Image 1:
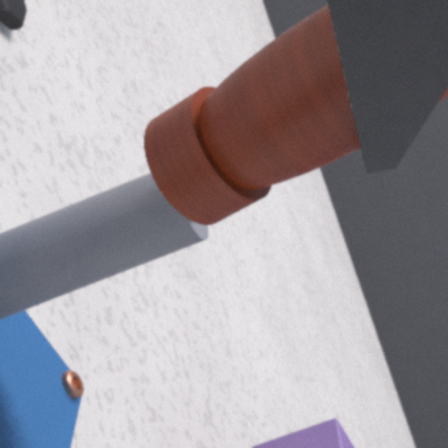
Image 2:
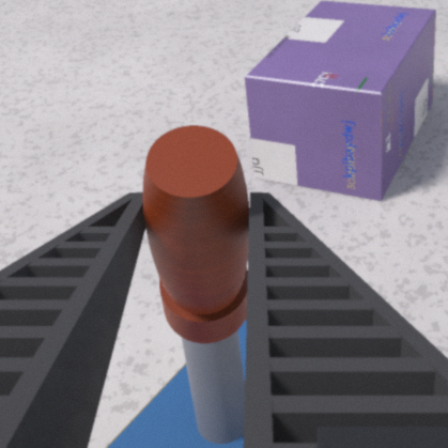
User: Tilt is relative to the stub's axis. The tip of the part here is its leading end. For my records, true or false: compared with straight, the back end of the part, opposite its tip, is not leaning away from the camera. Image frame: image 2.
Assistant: True
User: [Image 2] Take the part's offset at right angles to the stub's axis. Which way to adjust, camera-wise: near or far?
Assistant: Far.
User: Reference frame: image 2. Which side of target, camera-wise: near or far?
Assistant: Near.
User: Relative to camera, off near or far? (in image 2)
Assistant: Near
